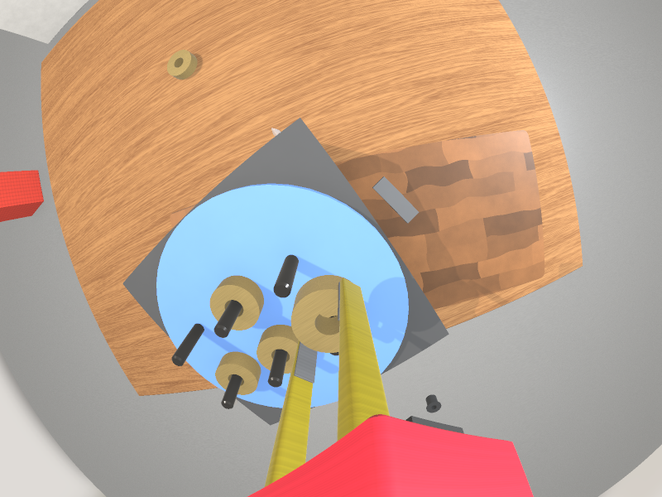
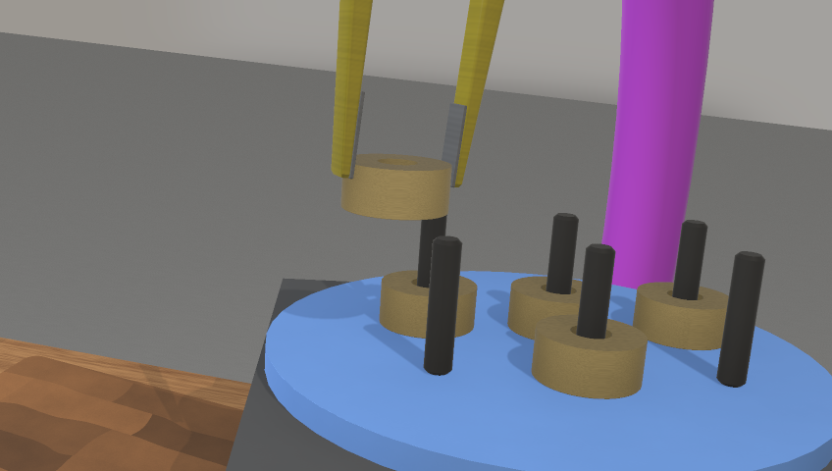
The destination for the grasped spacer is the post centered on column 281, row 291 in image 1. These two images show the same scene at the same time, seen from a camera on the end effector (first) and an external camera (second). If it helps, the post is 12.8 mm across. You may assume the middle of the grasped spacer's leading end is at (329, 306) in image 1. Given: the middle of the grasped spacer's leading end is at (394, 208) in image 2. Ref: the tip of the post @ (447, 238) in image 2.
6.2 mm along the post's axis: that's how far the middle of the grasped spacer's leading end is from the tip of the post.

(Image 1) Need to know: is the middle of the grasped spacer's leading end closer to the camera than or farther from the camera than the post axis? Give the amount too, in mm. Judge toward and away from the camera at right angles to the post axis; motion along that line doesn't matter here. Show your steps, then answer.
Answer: Image 1: leading end at (329, 306), post at (281, 291)
Image 2: leading end at (394, 208), post at (447, 238)
Let g be the gap along the axis, d the offset away from image 1's camera, and s the offset to the right in image 1
s ≈ 34.6 mm
In image 1 it looks 0.1 mm out along the axis: 0.48 g + 0.86 d - 0.16 s = 0.1
In image 2 it looks 11.5 mm out along the axis: 0.97 g + 0.17 d + 0.14 s = 11.5
Solving: g = 6.3 mm, d = 3.0 mm
Final answer: farther, 3.0 mm
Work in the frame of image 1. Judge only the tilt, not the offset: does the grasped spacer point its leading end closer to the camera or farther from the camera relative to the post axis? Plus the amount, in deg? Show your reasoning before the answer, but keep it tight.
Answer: Leading end at (329, 306)
20 mm back along its center line: (329, 322)
If it were straight, that would be at (329, 322)
The difference has a component of 0.0 px farther from the camera
At about 1.31 px/mm, that's 0.0 / 1.31 = 0.0 mm
Its back end leans asin(0.0 / 20) = 0° that way
Final answer: 0°
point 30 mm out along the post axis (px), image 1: (274, 312)
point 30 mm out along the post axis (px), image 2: (453, 168)
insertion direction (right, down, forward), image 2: [-0.07, 0.97, 0.22]
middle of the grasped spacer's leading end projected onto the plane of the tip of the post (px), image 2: (393, 222)
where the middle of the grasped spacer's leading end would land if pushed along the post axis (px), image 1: (329, 302)
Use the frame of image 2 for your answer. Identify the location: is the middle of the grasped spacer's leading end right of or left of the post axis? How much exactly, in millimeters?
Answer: left, 24.1 mm
